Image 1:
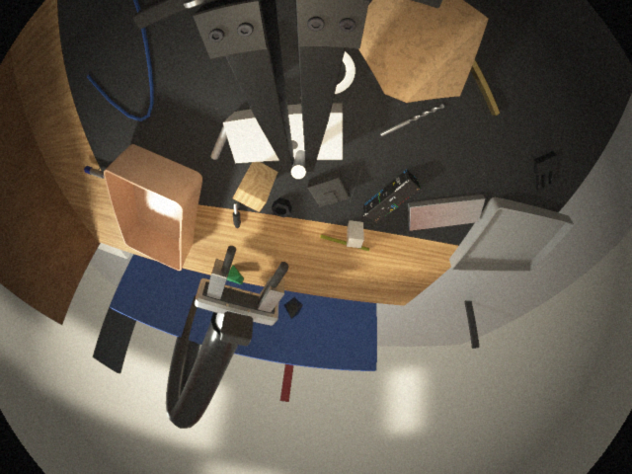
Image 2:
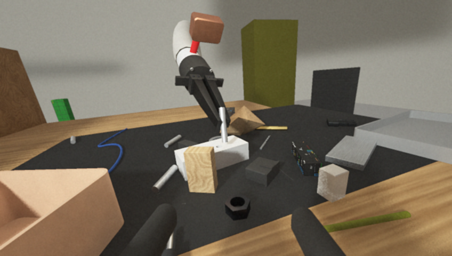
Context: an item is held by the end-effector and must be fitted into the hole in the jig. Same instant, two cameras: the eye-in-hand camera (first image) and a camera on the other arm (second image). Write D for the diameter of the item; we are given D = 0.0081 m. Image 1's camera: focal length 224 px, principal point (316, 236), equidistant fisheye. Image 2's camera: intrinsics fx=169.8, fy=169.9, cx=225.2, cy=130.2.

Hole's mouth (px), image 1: (292, 144)
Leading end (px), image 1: (300, 155)
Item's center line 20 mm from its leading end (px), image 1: (299, 161)
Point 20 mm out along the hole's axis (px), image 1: (287, 157)
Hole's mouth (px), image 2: (218, 146)
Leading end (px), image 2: (225, 142)
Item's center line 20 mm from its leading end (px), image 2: (223, 127)
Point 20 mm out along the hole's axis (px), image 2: (217, 132)
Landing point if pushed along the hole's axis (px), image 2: (225, 146)
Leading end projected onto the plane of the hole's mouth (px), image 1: (302, 151)
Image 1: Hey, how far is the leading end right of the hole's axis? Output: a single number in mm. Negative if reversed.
8.4
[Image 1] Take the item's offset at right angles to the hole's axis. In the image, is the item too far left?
No
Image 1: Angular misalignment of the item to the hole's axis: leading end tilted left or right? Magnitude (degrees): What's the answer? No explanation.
1.0 deg left
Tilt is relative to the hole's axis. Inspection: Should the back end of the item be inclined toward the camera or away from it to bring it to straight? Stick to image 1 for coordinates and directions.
The back end should be inclined 19.4° away from the camera.
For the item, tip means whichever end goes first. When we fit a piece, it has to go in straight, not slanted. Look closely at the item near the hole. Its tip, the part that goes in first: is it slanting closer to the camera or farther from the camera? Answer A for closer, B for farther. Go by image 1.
B
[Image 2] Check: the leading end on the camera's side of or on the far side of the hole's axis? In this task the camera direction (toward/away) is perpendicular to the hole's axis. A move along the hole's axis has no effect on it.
Camera's side
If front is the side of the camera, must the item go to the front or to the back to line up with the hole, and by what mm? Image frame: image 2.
To the back, 2.6 mm.
